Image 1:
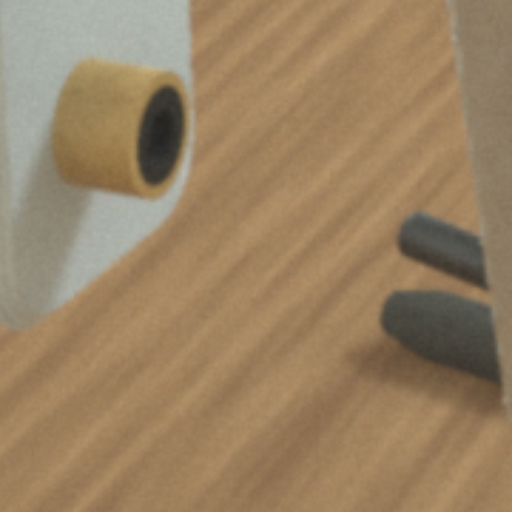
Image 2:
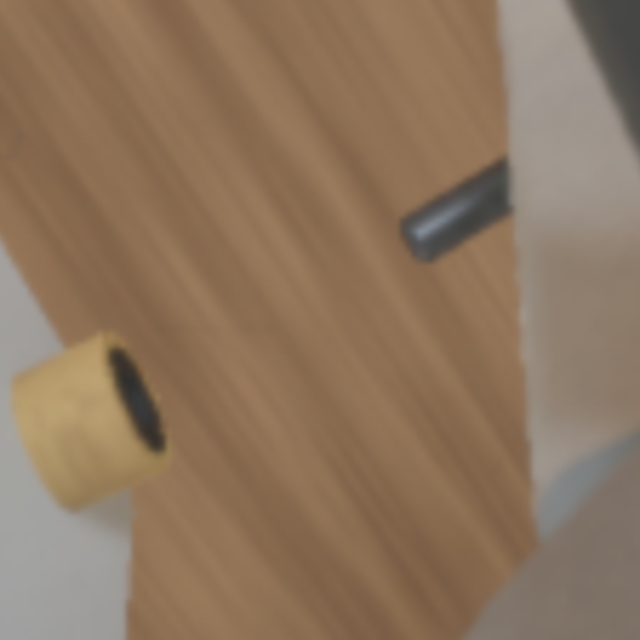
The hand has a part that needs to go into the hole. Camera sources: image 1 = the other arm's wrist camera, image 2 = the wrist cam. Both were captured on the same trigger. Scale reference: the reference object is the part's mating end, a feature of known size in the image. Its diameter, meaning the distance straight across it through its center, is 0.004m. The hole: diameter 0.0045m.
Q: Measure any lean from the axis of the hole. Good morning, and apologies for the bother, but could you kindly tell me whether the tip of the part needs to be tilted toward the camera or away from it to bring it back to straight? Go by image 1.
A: Away
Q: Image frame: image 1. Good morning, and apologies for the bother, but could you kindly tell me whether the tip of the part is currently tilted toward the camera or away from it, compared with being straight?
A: Toward
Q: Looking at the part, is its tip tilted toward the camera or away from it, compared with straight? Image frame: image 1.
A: toward
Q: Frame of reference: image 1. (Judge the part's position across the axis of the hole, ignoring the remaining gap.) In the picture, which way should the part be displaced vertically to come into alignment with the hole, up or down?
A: Up
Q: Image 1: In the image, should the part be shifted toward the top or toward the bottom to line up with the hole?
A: Toward the top
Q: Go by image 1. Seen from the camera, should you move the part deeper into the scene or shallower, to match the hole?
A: Shallower
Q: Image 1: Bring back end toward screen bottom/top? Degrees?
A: Toward screen top, 12°
